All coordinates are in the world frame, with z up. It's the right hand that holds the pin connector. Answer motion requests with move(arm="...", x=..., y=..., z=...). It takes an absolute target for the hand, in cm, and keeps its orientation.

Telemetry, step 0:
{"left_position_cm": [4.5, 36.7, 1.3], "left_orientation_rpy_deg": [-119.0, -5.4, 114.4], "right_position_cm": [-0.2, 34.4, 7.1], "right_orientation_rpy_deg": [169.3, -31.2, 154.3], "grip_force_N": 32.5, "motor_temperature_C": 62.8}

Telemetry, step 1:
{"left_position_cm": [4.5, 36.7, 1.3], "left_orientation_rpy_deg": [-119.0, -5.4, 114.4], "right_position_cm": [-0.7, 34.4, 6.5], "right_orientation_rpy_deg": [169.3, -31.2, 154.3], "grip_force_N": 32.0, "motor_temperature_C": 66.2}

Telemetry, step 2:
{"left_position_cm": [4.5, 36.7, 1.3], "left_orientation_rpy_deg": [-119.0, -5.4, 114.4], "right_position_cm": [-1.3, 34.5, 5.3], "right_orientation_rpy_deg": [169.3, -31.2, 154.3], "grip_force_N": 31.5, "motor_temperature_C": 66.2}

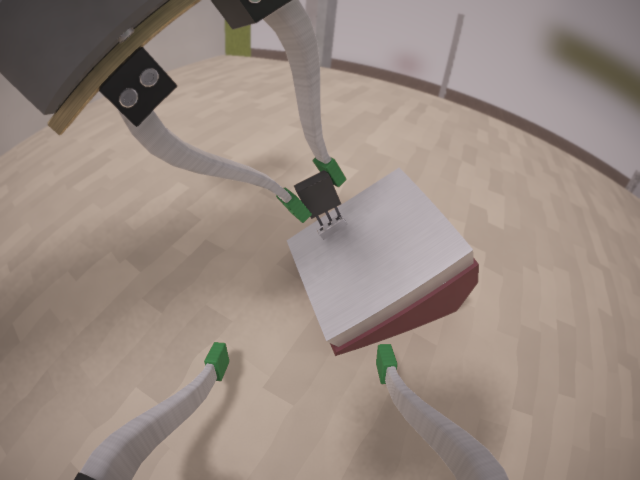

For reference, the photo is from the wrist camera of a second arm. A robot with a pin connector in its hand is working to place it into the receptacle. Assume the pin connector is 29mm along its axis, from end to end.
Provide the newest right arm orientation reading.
[169.3, -31.2, 154.3]
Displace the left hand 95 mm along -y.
move(arm="left", x=4.5, y=27.2, z=1.3)
